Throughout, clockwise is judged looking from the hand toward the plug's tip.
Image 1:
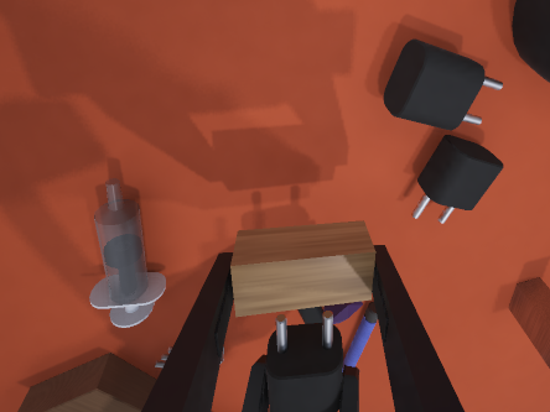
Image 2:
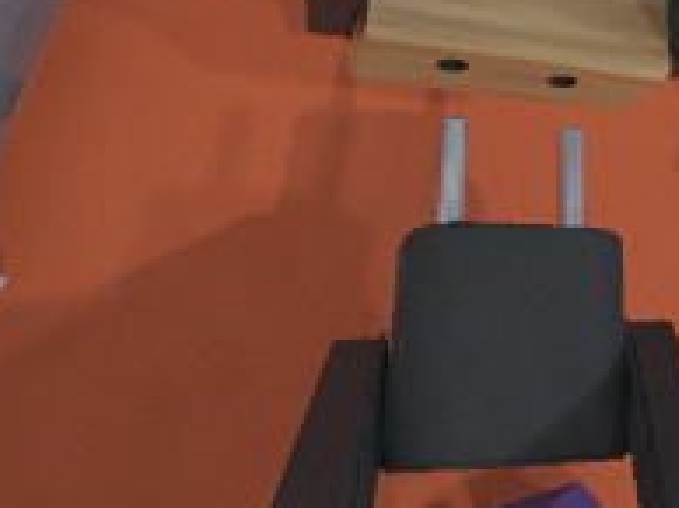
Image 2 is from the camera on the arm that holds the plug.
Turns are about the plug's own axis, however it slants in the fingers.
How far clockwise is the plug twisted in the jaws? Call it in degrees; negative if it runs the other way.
13.5
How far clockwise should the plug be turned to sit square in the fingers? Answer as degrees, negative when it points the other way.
-13.5
